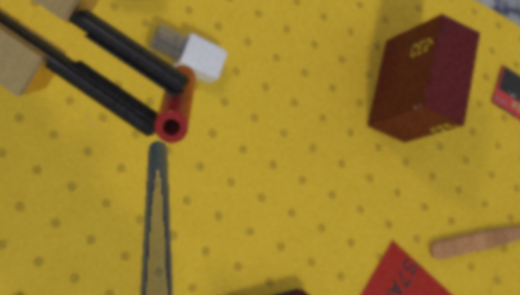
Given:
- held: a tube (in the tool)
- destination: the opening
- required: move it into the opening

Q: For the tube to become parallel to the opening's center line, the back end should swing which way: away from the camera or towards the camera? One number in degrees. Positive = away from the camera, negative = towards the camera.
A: +7
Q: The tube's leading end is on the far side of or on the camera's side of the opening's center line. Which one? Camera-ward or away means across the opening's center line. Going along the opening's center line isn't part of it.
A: camera's side
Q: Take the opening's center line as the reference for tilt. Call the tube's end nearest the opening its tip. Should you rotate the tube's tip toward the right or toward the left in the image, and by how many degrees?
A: Toward the right, 3°
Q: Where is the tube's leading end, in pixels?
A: (157, 150)
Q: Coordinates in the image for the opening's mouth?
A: (171, 127)
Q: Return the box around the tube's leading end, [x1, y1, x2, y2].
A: [148, 140, 167, 160]
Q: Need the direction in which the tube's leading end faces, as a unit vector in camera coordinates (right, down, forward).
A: [-0.05, -0.05, 1.00]
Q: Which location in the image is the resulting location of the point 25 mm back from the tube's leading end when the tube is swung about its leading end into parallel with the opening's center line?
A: (147, 190)
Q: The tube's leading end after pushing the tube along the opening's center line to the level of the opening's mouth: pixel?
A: (173, 87)
